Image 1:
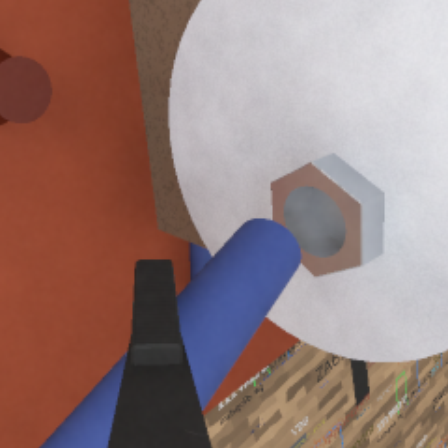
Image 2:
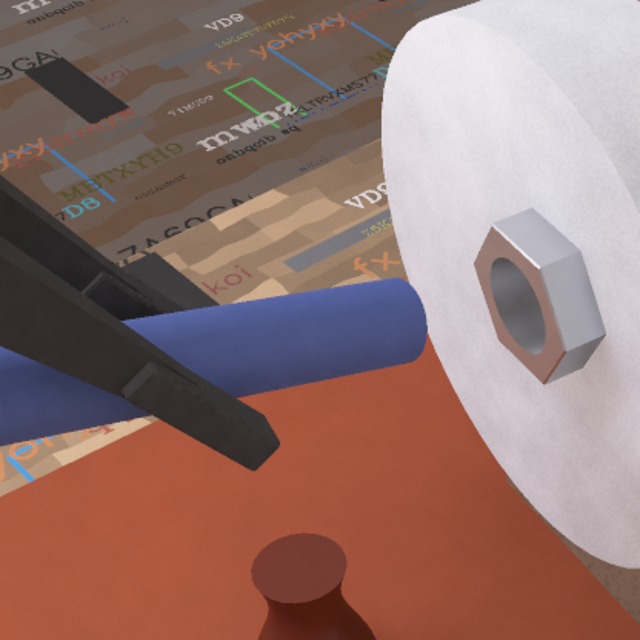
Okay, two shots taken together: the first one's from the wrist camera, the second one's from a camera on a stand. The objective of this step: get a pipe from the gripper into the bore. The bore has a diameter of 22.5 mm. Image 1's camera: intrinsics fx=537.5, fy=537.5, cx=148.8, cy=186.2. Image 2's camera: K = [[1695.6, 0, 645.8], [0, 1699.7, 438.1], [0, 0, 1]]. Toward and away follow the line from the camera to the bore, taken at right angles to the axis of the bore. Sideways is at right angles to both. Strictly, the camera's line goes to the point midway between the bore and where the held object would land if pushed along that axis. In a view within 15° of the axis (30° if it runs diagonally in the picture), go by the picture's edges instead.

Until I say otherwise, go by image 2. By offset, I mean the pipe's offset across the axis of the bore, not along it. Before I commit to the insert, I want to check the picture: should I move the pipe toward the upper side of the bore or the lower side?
Move it toward the lower side in the picture.
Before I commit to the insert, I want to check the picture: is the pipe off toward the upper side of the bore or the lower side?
It's off toward the upper side in the picture.
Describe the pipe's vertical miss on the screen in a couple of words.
Too far up
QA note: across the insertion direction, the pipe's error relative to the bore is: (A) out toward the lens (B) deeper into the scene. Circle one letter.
A
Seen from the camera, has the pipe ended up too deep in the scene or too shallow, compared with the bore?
Too shallow
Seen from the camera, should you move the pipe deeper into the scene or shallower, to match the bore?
Deeper
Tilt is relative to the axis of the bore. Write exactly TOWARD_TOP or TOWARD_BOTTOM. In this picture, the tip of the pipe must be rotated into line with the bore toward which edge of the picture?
TOWARD_TOP
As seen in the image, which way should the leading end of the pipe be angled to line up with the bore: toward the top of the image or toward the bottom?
top
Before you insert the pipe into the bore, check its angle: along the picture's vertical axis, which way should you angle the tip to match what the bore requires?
Up
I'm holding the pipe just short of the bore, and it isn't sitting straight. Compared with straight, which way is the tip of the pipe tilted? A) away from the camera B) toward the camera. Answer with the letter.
A
